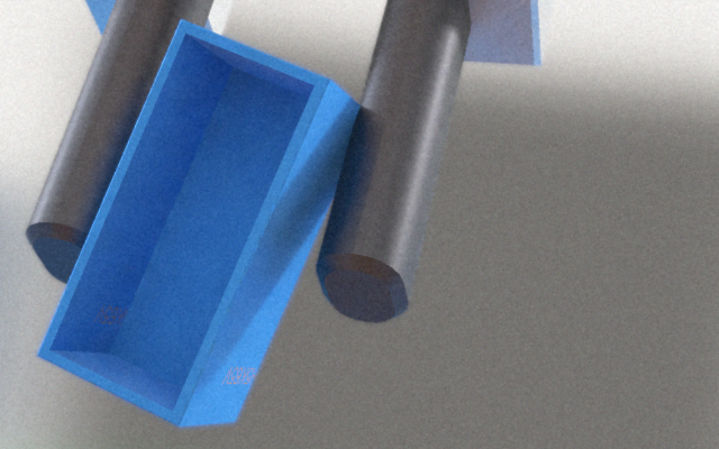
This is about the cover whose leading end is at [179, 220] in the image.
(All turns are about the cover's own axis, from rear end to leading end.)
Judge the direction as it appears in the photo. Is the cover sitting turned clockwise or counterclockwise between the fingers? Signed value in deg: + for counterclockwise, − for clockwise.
-17
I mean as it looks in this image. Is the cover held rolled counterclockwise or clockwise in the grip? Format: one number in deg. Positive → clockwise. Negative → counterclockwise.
17
